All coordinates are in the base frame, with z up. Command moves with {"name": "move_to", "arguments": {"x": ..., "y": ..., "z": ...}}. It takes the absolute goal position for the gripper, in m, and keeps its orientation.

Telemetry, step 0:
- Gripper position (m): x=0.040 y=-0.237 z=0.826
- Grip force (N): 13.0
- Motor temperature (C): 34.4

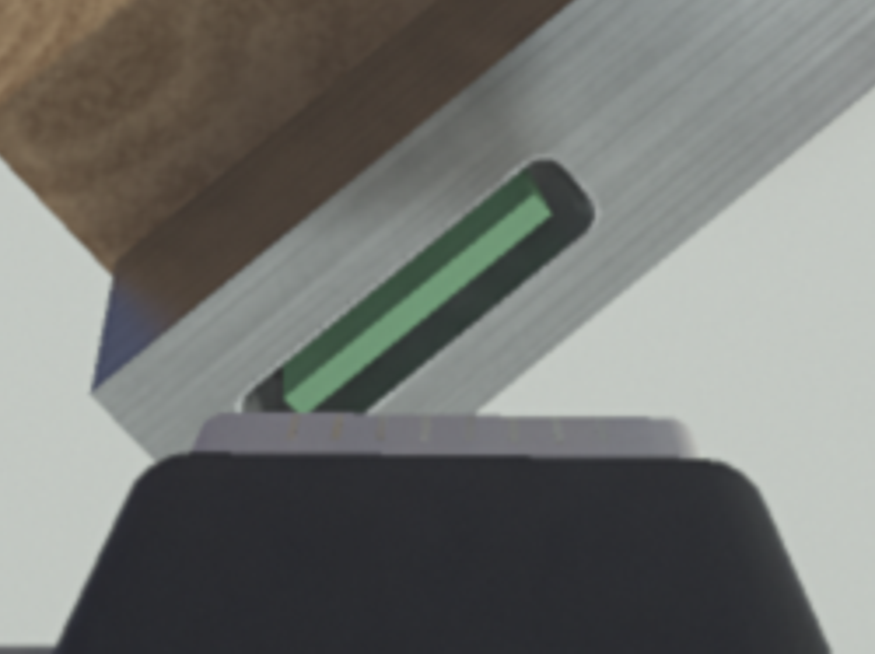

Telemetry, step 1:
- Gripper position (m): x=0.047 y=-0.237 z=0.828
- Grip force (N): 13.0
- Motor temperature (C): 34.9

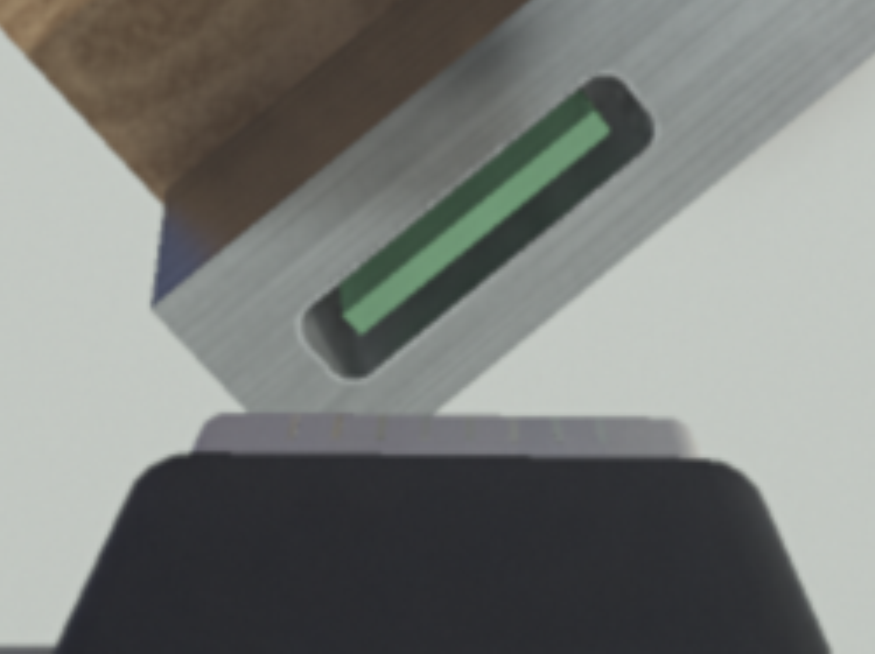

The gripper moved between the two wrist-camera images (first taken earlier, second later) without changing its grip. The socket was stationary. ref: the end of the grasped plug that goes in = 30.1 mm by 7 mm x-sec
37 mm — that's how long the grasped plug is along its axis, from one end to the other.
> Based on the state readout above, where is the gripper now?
x=0.047 y=-0.237 z=0.828
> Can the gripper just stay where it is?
{"name": "move_to", "arguments": {"x": 0.047, "y": -0.237, "z": 0.828}}
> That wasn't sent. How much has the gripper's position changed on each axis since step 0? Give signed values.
x=0.007 y=0.000 z=0.002
